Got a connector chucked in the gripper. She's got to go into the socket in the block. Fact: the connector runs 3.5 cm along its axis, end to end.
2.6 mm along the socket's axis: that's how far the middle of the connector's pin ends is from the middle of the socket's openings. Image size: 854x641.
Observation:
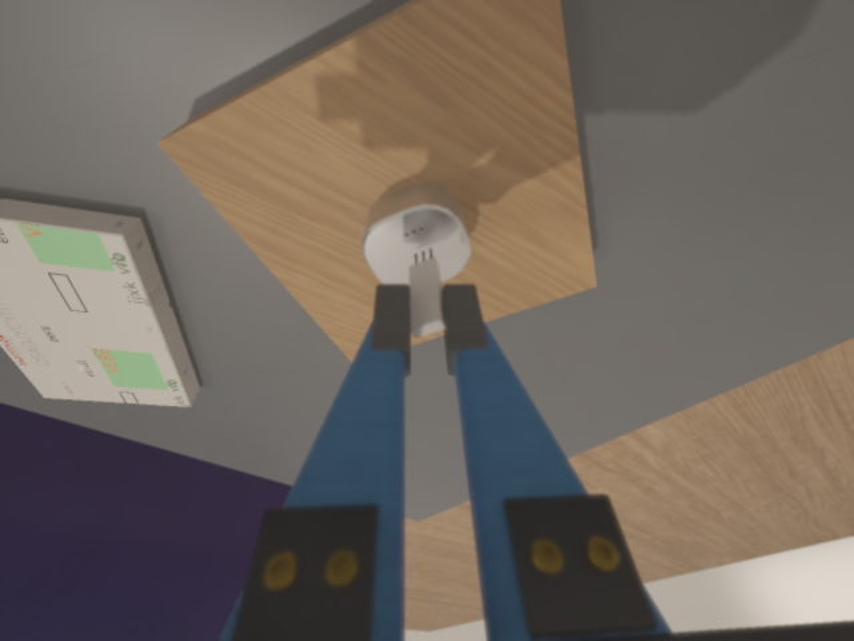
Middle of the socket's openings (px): [413, 232]
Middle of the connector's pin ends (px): [423, 251]
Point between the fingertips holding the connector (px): [426, 297]
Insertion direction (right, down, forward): [-0.06, -0.68, 0.73]
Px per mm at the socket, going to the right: 3.2
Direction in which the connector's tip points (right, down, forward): [-0.06, -0.68, 0.73]
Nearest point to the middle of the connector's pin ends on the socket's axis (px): [414, 236]
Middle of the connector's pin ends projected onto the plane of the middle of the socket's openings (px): [423, 247]
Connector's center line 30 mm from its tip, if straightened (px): [427, 315]
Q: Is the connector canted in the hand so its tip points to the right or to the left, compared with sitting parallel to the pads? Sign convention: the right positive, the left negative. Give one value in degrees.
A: 0
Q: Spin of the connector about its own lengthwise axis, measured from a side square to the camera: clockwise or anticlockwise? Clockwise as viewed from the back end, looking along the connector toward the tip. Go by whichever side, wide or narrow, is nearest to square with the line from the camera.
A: Anticlockwise
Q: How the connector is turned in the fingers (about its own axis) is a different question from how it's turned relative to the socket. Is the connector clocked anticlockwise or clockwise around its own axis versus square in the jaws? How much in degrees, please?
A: Anticlockwise, 23°
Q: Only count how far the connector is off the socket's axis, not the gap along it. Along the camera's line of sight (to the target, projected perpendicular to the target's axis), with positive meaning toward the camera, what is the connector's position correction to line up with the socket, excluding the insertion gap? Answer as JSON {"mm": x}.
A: {"mm": 5.8}
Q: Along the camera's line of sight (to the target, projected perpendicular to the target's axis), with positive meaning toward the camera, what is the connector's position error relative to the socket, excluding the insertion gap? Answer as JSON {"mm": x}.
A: {"mm": -5.8}
